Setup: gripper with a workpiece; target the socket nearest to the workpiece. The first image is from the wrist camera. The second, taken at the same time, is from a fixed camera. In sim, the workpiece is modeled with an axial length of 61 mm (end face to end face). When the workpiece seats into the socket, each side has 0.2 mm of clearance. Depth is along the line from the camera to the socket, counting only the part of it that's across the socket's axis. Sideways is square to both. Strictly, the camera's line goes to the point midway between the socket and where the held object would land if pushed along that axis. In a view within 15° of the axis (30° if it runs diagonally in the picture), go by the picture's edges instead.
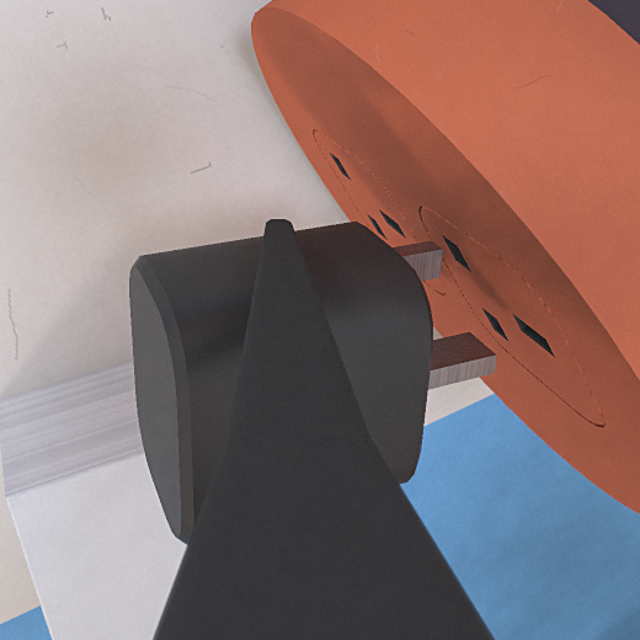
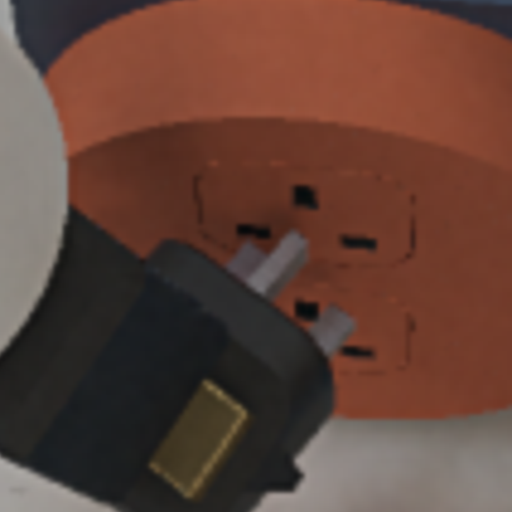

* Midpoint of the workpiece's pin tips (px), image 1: [459, 330]
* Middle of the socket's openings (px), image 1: [506, 313]
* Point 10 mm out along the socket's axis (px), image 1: [465, 346]
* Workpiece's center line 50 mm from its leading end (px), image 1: [213, 385]
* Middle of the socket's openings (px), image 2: [305, 215]
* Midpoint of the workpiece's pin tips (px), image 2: [301, 261]
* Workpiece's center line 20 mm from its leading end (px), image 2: [242, 331]
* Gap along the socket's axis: 8.5 mm
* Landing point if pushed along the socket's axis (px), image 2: [305, 224]
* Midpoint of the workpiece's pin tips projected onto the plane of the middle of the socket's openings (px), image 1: [494, 303]
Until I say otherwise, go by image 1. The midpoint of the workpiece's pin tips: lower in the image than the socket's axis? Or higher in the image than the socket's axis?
Higher
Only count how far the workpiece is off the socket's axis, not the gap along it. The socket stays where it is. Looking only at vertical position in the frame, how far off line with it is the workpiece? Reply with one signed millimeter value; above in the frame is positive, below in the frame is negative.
+2.9 mm
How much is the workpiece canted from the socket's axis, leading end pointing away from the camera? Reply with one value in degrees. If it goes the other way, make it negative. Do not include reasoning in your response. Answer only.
26
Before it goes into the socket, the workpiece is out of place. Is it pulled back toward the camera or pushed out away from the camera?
Pushed out
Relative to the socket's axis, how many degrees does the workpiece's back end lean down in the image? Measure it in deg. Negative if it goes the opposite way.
-21
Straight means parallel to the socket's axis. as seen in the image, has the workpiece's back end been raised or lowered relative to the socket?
it's been raised.
